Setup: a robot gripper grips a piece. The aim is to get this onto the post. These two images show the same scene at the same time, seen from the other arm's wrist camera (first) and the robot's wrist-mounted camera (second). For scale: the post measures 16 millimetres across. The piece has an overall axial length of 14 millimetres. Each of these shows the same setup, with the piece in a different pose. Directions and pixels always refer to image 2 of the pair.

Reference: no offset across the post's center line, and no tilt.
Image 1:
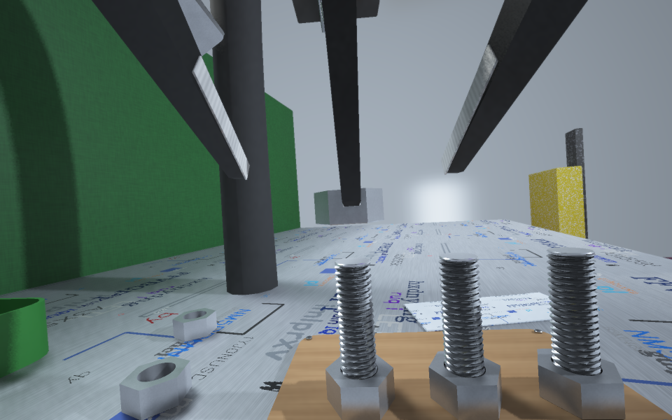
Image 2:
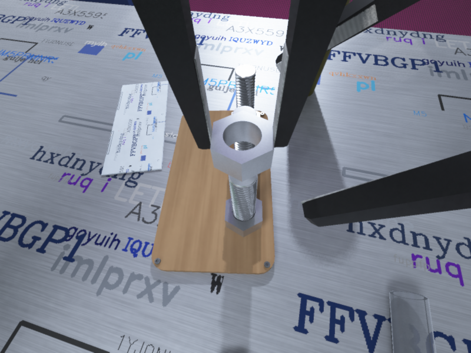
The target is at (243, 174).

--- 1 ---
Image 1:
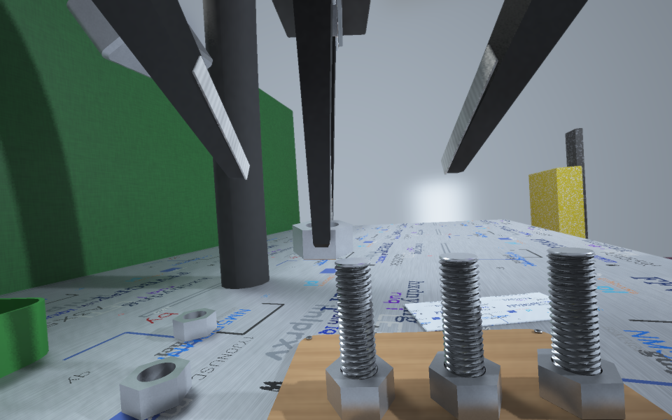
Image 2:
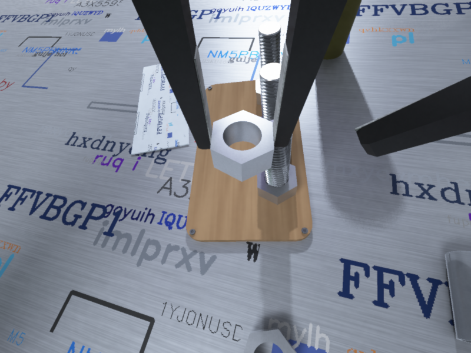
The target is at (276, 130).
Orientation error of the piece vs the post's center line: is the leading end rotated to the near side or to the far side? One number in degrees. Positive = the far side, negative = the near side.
-2.5
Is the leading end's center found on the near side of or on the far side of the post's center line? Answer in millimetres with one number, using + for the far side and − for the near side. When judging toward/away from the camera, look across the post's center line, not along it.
-13.5
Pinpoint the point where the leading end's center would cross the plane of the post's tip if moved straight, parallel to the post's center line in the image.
(243, 157)
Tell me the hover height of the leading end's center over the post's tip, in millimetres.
1.9 mm
